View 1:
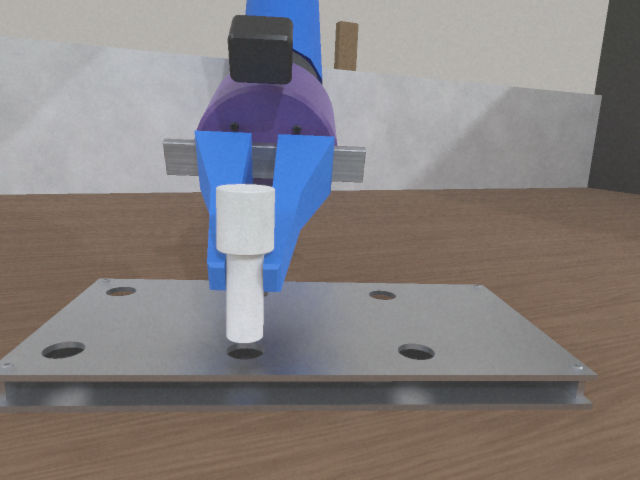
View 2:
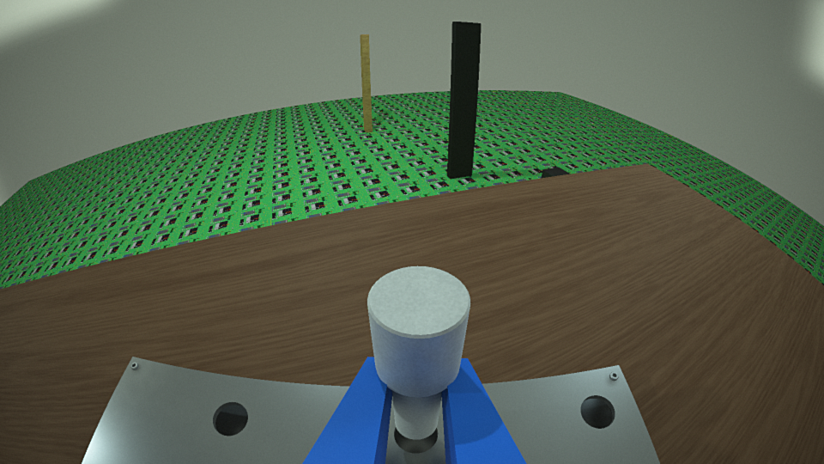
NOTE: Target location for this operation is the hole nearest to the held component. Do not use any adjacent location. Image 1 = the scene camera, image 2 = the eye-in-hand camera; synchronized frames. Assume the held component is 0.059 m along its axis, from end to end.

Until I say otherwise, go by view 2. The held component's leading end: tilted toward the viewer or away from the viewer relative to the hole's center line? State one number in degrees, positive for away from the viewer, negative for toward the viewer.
0
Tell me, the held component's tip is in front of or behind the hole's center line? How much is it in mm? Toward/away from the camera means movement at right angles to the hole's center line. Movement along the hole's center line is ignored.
behind, 1.8 mm
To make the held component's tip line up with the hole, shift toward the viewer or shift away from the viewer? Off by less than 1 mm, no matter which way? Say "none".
toward
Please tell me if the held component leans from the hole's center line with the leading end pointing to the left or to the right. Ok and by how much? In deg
0°
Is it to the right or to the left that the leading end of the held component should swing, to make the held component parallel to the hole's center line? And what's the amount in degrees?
0°
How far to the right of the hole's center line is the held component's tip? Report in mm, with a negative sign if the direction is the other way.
0.0
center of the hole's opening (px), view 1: (245, 350)
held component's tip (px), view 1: (244, 335)
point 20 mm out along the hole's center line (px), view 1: (245, 304)
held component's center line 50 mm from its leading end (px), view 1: (245, 212)
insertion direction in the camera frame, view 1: [-0.04, 0.97, 0.22]
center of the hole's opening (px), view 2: (415, 433)
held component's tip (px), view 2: (416, 420)
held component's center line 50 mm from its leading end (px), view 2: (418, 326)
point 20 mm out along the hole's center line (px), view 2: (416, 409)
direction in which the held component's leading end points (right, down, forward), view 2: [0.00, 0.84, 0.54]
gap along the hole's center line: 7.5 mm
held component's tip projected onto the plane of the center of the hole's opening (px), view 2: (416, 429)
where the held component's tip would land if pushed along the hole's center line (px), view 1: (244, 352)
